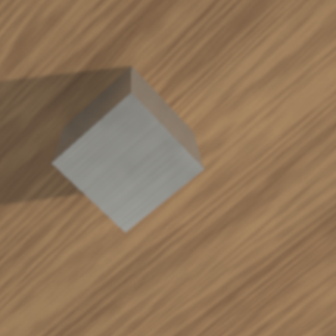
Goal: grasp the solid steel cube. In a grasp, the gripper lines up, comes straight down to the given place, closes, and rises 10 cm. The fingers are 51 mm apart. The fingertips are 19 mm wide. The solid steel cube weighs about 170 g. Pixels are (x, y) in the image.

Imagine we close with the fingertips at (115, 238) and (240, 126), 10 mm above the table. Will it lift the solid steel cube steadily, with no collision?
Yes
